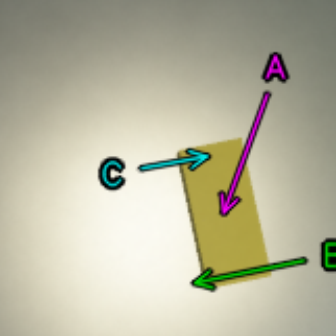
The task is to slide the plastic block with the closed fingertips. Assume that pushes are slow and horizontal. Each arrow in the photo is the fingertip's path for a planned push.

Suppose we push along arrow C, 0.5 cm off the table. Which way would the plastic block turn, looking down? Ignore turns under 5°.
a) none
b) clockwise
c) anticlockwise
b
